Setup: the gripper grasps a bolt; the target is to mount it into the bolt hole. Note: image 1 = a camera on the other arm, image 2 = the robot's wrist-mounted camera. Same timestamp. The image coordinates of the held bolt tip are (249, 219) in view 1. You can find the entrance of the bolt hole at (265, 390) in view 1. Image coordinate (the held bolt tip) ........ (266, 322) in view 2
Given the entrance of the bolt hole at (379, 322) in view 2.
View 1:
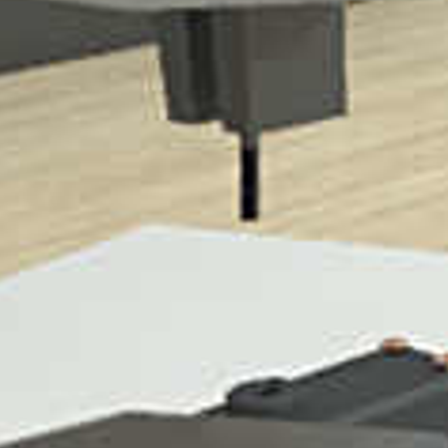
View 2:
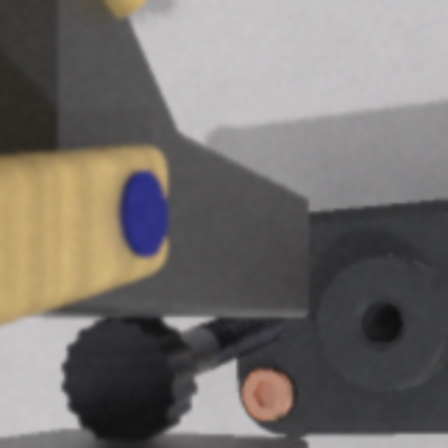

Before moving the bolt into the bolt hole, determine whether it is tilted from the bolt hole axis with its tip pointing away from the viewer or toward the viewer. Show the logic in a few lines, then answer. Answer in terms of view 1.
If it were straight, the bolt would be seen about 76° from end-on
It's seen about 69° from end-on
Its tail end leans 76 - 69 = 7° toward the viewer, so its tip points away from the viewer
Final answer: Away
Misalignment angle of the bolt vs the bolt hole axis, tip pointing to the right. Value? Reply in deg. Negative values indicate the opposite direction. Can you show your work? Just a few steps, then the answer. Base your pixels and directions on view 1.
Tip at (249, 219)
10 mm back along its center line: (249, 169)
If it were straight, that would be at (244, 167)
The difference has a component of 4.7 px to the right
At about 5.38 px/mm, that's 4.7 / 5.38 = 0.9 mm
Its tail end leans asin(0.9 / 10) = 5° that way, so its tip points to the left
Final answer: -5
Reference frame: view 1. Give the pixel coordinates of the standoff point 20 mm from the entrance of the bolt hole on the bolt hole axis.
(256, 291)
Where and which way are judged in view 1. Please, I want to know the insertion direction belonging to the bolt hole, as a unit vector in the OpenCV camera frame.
[0.08, 0.98, 0.20]
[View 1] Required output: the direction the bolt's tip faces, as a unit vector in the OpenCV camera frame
[-0.01, 0.95, 0.33]
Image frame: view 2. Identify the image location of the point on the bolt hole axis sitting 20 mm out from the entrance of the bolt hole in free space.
(320, 322)
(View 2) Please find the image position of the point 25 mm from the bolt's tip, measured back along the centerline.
(140, 373)
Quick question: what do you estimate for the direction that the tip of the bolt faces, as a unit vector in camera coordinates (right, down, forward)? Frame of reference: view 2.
[0.43, -0.16, 0.89]
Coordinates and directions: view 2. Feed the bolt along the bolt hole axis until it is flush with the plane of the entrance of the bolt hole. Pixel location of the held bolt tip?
(378, 323)
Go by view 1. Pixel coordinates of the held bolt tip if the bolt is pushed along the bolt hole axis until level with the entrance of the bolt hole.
(265, 390)
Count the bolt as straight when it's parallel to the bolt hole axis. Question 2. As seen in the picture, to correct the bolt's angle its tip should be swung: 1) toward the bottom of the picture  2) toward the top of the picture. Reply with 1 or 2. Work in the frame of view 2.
1
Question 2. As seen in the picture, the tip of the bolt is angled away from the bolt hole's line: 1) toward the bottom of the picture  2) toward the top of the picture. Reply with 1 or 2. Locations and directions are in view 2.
2
